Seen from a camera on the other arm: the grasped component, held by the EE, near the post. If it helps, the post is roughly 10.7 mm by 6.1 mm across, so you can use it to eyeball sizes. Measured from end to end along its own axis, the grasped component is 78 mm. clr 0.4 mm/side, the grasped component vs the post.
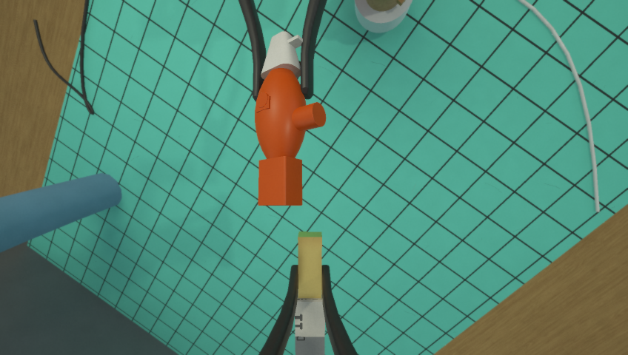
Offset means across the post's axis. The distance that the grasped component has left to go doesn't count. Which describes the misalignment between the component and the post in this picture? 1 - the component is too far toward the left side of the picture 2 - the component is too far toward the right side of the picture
1
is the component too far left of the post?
yes
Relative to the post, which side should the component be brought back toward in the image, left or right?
Right
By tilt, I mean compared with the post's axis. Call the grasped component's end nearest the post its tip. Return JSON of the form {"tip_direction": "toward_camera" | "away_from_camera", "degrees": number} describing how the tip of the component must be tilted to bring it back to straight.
{"tip_direction": "away_from_camera", "degrees": 16.6}
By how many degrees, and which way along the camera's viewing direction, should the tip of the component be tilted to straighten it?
16.6° away from the camera
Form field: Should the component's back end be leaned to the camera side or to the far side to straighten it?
The back end should be leaned 16.6° to the camera side.
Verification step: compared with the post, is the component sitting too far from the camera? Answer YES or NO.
NO
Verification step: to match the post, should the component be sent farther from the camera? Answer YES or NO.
YES
